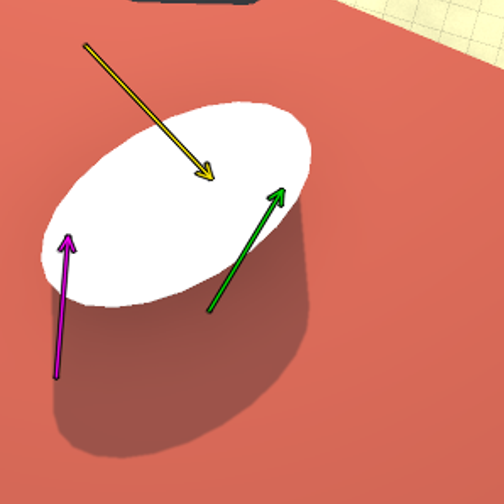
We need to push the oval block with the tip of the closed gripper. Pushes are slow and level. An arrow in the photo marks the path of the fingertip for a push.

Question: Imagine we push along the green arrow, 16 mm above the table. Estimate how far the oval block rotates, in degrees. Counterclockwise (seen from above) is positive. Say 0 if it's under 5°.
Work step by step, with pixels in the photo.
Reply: The push goes from (209, 310) to (282, 190).
In the photo, it goes mostly up.
The center of mass is at (175, 208).
The push's line passes right of the center of mass.
Pushing up, right of the center of mass, turns it counterclockwise.
Answer: 18
